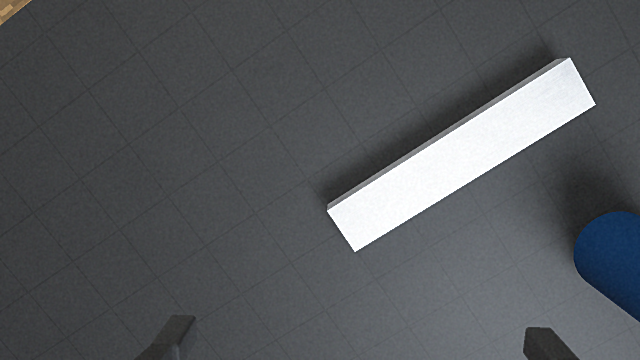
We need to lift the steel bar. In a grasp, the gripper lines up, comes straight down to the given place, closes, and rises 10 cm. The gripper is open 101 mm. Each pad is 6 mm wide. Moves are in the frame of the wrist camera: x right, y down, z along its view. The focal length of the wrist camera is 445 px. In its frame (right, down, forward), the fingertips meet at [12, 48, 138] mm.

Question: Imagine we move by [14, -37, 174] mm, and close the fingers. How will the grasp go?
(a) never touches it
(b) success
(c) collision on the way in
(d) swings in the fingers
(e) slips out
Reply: c

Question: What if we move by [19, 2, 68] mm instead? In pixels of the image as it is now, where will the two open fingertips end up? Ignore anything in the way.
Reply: [277, 284] and [496, 291]

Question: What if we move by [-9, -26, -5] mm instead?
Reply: [162, 246] and [501, 256]

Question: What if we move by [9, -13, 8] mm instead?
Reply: [230, 281] and [538, 292]

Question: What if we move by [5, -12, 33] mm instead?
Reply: [234, 268] and [497, 277]

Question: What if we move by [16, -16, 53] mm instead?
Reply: [267, 251] and [502, 258]

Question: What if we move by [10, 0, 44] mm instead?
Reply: [252, 292] and [499, 300]

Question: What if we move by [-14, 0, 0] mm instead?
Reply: [151, 328] and [476, 339]
